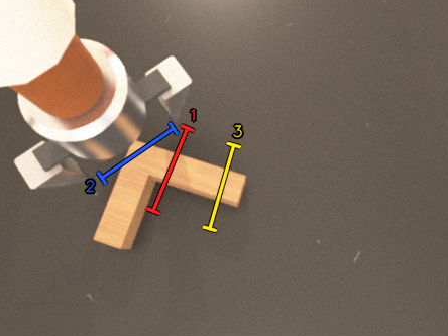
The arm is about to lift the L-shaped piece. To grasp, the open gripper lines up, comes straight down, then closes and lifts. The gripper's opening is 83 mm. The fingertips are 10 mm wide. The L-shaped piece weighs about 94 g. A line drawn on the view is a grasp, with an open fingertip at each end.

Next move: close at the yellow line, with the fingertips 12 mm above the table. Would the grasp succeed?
Yes
